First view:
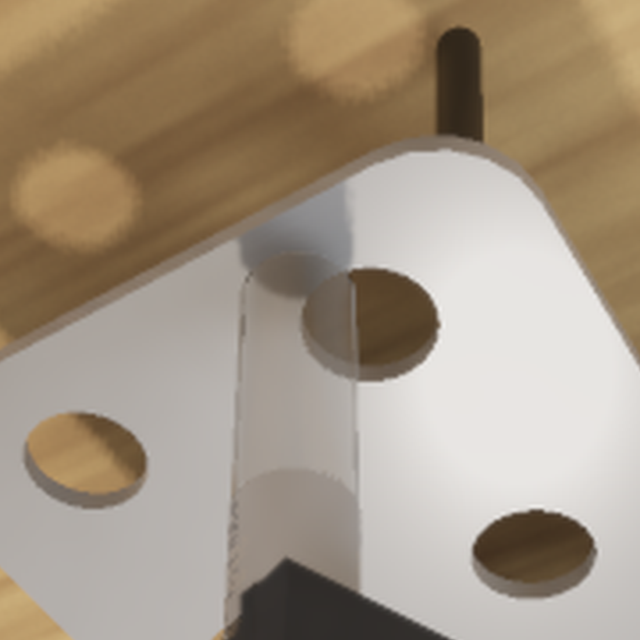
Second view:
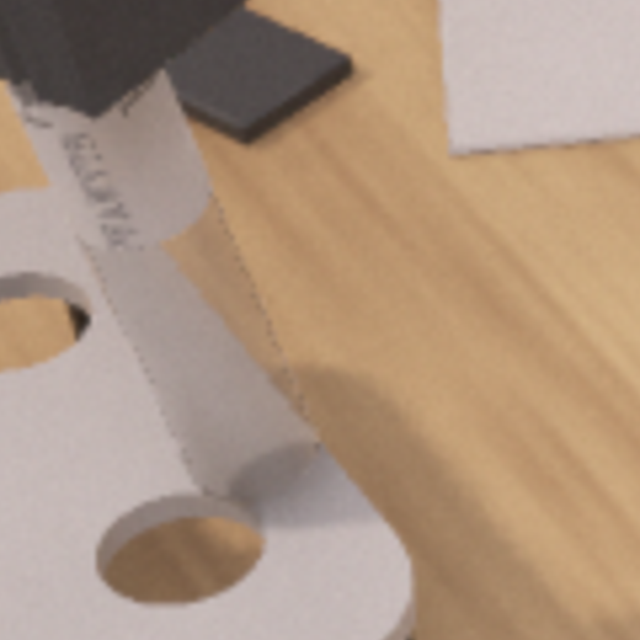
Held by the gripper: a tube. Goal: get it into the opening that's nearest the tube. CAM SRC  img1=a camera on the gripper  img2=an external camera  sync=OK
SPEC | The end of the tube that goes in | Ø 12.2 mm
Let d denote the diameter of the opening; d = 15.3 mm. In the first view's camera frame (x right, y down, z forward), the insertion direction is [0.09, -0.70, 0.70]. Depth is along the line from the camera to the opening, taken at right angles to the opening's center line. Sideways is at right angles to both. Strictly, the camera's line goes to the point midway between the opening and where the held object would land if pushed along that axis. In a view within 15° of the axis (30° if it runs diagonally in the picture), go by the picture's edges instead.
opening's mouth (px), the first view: (370, 326)
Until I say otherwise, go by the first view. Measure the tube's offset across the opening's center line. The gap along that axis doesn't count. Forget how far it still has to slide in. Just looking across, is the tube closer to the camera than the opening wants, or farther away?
closer
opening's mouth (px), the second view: (180, 548)
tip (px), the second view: (257, 460)
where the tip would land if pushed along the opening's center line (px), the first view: (300, 273)
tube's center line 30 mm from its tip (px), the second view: (145, 211)
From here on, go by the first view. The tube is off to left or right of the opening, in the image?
Left
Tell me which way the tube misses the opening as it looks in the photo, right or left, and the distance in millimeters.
Left, 8 millimeters
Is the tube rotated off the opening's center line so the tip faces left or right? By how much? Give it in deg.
left, 3.3 degrees
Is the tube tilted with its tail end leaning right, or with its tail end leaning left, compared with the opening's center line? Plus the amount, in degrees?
right, 3.3 degrees
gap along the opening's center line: 4 mm
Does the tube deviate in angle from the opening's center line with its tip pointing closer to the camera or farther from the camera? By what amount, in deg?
closer, 6.8 degrees
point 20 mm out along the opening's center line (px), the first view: (363, 442)
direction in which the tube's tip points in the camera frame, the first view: [0.04, -0.79, 0.62]
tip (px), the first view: (297, 292)
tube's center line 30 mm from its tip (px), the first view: (294, 504)
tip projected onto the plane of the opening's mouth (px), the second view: (264, 489)
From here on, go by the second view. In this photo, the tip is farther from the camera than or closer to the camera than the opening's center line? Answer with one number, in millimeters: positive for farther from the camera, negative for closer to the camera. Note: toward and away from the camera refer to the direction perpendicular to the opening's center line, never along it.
+5
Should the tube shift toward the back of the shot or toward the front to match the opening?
Toward the front
